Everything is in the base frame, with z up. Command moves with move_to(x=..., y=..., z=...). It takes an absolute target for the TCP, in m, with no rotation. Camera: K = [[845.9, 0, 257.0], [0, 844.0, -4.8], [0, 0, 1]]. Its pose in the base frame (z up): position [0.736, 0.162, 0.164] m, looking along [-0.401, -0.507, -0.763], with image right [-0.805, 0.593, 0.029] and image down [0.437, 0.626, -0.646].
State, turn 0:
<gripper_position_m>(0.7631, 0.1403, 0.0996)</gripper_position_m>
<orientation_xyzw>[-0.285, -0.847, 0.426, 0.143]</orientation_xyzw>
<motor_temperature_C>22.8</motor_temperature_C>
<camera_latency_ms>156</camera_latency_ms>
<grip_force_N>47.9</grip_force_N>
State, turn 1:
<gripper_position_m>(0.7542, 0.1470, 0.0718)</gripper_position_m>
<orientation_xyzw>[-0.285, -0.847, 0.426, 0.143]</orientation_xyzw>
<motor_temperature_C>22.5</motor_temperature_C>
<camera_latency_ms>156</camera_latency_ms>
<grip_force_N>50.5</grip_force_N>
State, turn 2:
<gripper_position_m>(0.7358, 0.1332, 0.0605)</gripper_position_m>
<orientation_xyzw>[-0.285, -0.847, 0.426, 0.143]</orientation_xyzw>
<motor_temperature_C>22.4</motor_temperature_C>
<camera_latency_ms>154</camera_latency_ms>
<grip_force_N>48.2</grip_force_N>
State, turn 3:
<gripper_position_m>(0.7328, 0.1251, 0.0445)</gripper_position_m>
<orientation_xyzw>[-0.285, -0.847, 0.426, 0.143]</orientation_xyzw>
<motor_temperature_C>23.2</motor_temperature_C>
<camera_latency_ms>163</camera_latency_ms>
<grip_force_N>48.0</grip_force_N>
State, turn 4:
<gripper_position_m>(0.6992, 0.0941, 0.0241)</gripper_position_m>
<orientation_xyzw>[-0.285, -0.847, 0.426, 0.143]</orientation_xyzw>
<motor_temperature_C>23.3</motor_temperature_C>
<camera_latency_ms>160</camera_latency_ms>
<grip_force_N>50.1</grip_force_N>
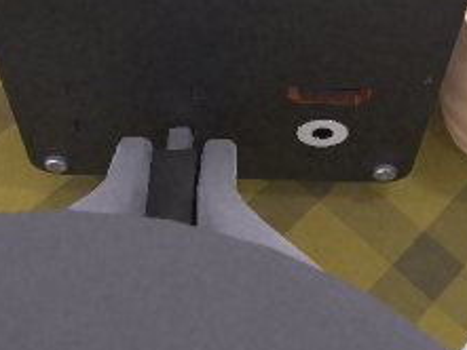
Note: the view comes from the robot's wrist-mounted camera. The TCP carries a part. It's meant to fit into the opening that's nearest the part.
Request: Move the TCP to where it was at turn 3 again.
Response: move_to(x=0.7328, y=0.1251, z=0.0445)
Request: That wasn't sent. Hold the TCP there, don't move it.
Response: move_to(x=0.6992, y=0.0941, z=0.0241)
